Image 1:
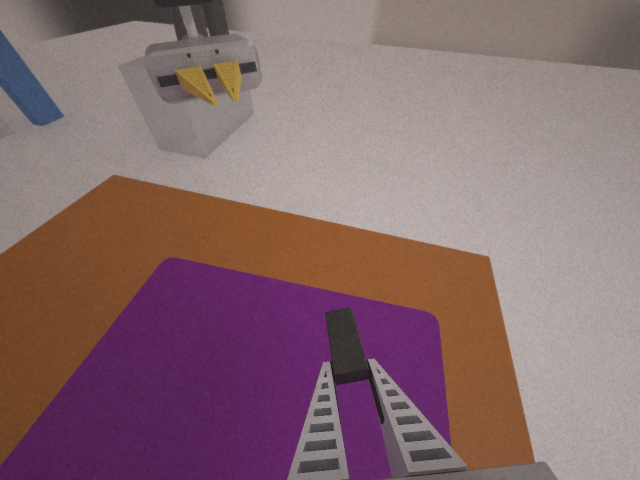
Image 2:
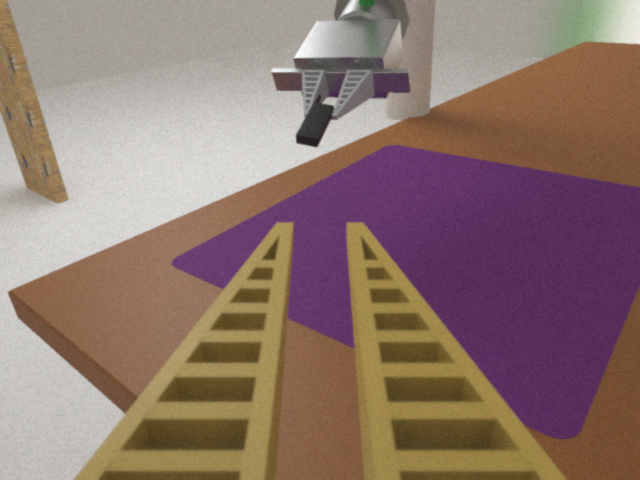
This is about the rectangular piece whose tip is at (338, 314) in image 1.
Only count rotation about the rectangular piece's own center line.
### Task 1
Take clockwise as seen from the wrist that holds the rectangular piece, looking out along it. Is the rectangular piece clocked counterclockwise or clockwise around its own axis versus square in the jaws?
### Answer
counterclockwise
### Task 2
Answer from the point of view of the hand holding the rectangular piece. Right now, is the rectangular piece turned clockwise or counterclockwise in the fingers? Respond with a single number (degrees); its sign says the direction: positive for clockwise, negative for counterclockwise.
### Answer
-10
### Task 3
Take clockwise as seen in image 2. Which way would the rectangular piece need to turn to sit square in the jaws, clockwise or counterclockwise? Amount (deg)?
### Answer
counterclockwise, 10°
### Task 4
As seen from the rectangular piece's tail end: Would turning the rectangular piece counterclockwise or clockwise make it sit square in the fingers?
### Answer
clockwise
